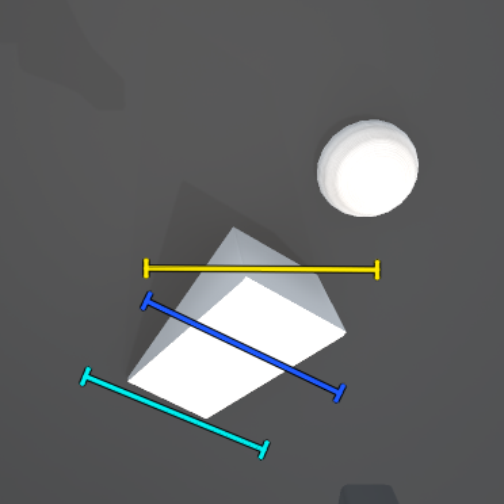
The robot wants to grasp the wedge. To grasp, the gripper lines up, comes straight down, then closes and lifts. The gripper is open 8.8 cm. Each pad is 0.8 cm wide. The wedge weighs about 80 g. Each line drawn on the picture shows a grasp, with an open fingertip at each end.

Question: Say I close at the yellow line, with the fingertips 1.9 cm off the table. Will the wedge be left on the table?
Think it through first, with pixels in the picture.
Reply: Open fingertips: (146, 268) and (377, 269)
Way in: clear.
The fingers overlap it by 2.4 cm from their tips.
They meet a corner or a slope.
That's too steep for friction to hold.
Answer: Yes
